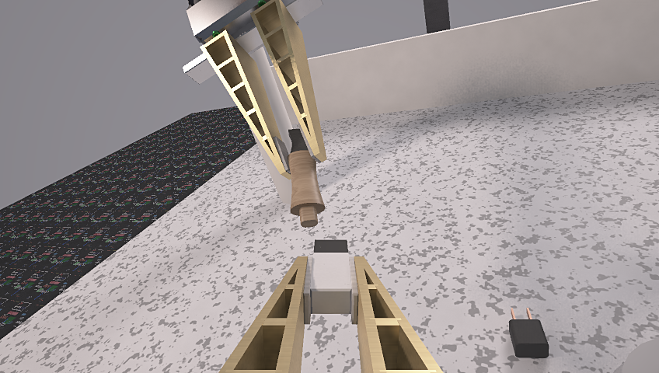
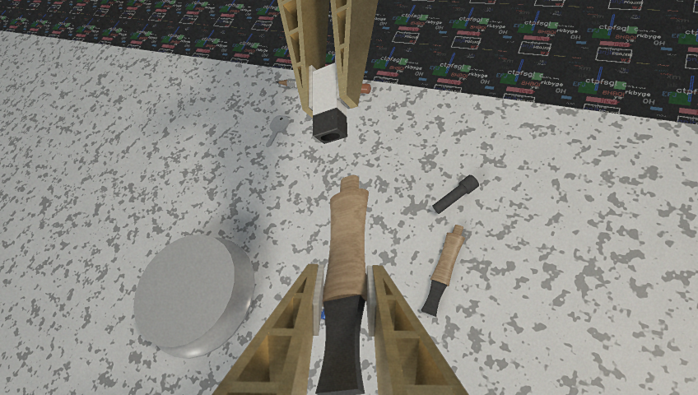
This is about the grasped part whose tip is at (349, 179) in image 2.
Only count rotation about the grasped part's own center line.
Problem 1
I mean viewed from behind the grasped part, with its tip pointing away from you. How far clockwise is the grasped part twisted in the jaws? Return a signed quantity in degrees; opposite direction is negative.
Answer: -27
